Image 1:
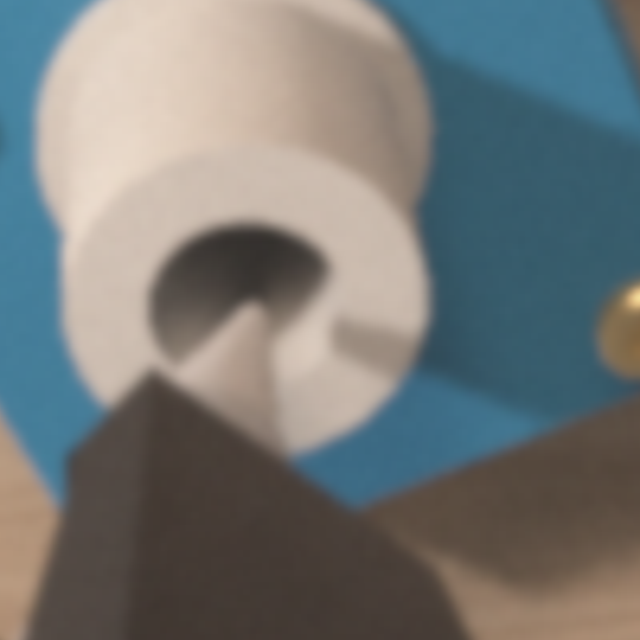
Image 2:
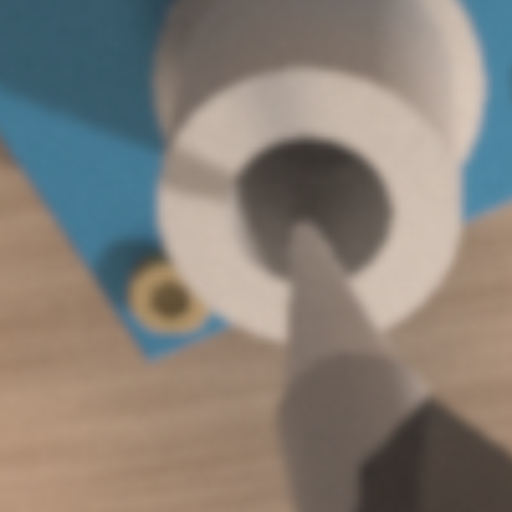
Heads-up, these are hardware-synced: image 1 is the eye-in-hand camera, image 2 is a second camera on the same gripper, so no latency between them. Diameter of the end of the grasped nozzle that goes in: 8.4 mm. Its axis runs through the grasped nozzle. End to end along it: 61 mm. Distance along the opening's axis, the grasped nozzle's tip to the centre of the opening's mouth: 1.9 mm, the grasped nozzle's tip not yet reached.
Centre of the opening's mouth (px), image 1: (245,308)
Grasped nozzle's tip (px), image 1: (254,318)
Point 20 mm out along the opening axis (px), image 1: (259,508)
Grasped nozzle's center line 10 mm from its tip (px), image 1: (227,391)
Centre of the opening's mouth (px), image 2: (310,212)
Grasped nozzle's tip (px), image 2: (303,232)
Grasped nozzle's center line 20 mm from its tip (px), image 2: (353,419)
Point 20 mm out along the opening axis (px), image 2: (299,365)
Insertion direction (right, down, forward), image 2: [-0.02, -0.61, 0.79]
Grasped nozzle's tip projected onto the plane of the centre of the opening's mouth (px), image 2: (304,218)
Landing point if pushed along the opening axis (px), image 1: (252,301)

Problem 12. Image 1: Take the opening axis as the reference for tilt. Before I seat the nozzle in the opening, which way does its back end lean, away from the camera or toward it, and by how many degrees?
Toward the camera, by 9 degrees.

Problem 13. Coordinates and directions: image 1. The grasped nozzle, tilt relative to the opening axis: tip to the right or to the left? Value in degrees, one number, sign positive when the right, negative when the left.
10

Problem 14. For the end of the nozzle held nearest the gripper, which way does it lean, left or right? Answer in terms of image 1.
left
